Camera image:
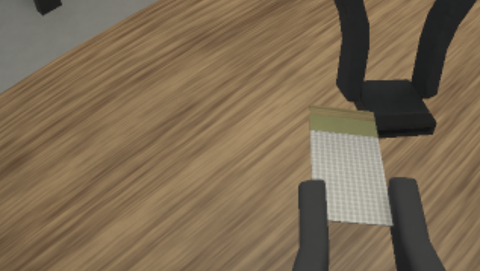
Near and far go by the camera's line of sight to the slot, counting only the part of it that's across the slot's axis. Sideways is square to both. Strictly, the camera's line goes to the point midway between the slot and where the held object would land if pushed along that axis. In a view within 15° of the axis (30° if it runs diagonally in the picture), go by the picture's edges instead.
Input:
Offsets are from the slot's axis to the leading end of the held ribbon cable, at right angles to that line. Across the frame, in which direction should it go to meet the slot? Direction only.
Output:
right

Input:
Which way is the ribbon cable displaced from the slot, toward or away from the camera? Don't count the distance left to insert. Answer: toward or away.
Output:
toward

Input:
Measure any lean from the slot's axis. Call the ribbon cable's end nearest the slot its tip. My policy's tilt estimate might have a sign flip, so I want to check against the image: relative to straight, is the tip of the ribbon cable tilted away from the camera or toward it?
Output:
The tip is tilted away from the camera.

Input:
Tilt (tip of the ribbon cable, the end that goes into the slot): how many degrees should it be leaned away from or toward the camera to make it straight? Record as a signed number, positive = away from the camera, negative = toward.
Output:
-8.2°

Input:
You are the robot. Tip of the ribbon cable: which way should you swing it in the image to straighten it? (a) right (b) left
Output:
b

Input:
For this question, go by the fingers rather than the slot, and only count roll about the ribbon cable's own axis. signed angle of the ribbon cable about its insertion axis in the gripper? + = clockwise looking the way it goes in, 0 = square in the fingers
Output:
+10.3°

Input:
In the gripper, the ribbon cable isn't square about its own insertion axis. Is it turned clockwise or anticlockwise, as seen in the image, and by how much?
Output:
clockwise, 10.3°
